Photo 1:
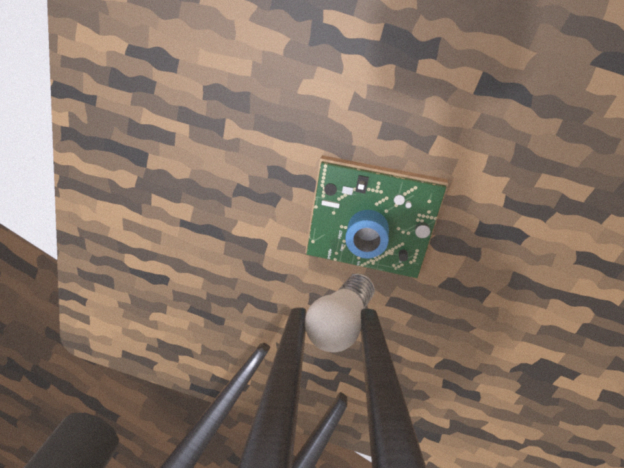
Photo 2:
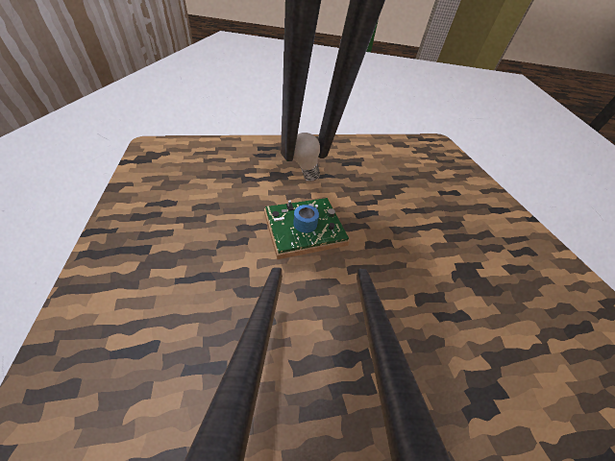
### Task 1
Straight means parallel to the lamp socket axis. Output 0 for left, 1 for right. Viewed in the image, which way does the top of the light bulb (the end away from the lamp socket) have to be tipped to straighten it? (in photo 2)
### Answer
1
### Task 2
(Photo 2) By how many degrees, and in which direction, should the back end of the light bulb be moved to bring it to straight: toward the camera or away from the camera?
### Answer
12.2°, away from the camera
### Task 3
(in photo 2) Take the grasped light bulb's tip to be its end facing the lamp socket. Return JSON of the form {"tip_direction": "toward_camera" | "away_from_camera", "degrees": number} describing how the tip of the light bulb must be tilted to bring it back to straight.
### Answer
{"tip_direction": "toward_camera", "degrees": 12.2}
